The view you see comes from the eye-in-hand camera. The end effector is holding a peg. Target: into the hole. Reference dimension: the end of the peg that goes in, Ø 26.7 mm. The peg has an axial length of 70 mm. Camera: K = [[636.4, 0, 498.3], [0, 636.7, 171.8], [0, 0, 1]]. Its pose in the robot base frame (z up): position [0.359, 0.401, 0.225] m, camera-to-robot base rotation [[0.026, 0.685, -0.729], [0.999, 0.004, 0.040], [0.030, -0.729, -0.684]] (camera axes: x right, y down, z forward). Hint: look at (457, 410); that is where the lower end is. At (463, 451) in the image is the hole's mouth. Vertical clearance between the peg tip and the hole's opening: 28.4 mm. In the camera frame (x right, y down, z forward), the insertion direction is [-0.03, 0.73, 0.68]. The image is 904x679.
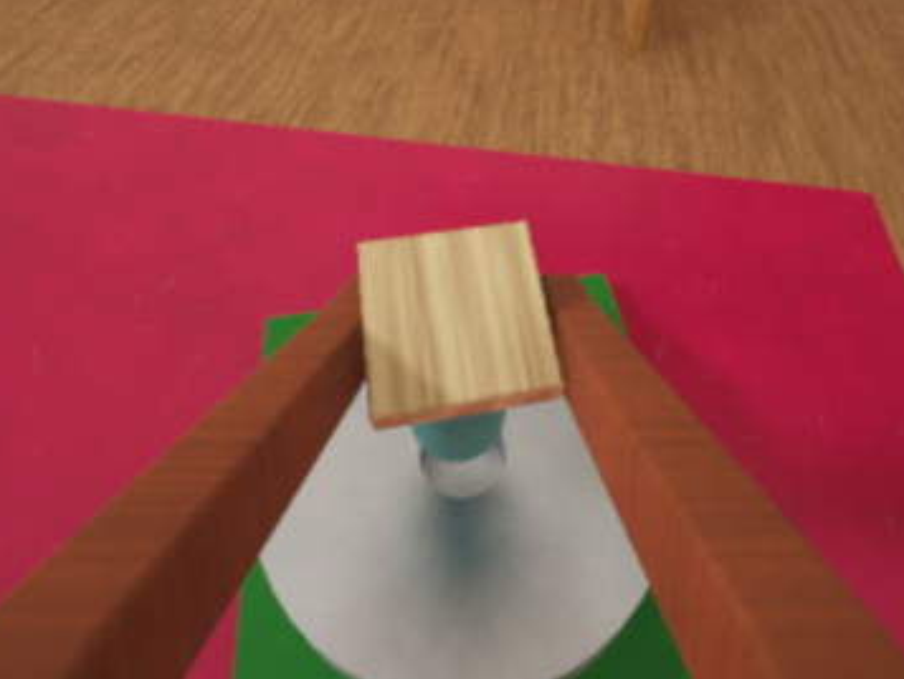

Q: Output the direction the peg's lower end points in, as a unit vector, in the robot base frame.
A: [-0.20, -0.01, -0.98]
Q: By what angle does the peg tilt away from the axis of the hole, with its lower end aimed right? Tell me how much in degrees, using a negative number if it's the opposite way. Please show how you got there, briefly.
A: Lower end at (457, 410)
50 mm back along its center line: (456, 346)
If it were straight, that would be at (454, 304)
The difference has a component of 1.0 px right
At about 4.62 px/mm, that's 1.0 / 4.62 = 0.2 mm
Its top leans asin(0.2 / 50) = 0° that way
=> 0
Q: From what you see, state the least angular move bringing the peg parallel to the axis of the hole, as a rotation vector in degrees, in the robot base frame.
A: [1, -12, 0]
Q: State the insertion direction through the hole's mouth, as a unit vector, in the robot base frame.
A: [0.00, 0.00, -1.00]
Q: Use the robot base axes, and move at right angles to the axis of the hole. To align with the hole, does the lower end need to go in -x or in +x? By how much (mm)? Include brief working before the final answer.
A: Move right ≈ 1.3 mm, along [-0.04, 1.00, 0.00]
Move away from the camera ≈ 0.8 mm, along [-1.00, -0.04, 0.00]
x: 1.3 × -0.04 + 0.8 × -1.0 = -0.9 mm
=> 0.9 mm -x
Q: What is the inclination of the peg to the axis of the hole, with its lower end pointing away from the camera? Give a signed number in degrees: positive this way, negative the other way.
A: +12
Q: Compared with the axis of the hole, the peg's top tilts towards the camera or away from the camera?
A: Towards
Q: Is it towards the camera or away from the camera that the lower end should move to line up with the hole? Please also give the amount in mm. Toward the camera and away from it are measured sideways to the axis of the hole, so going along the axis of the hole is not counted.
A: 0.8 mm away
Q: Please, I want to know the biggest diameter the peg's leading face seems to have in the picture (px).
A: 100
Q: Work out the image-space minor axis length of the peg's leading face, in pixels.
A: 96
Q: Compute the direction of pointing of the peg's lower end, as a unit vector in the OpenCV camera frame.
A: [-0.05, 0.58, 0.82]
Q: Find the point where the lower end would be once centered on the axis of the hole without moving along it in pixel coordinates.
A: (462, 407)
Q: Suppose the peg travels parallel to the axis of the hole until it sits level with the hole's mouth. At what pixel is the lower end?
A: (458, 454)
